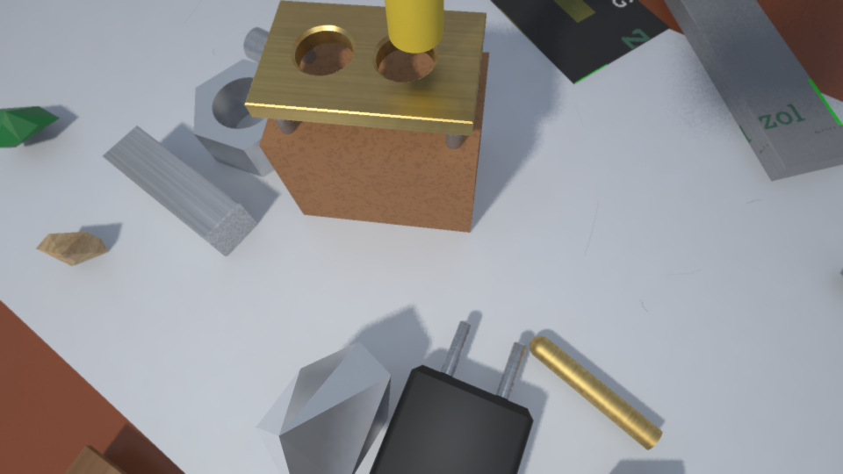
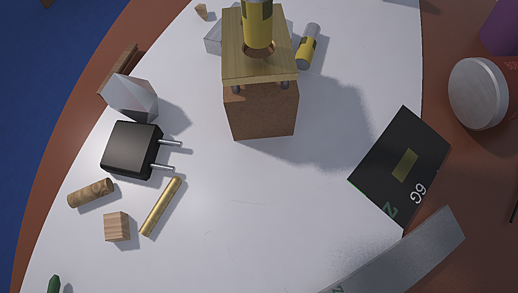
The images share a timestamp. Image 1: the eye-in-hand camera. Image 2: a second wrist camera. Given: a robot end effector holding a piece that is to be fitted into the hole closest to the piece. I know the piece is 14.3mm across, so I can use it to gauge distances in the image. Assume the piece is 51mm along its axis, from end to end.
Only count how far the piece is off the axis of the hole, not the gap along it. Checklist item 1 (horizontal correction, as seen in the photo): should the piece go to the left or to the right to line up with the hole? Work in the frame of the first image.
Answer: Left

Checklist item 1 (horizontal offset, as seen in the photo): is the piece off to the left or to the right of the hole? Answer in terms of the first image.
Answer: Right

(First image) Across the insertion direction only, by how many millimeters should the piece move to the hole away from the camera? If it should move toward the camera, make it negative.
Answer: +1 mm

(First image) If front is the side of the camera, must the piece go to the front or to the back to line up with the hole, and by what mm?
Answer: To the back, 1 mm.

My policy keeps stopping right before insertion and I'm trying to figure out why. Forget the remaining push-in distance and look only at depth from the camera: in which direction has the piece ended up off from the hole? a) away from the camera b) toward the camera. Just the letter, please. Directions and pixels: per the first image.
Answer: b
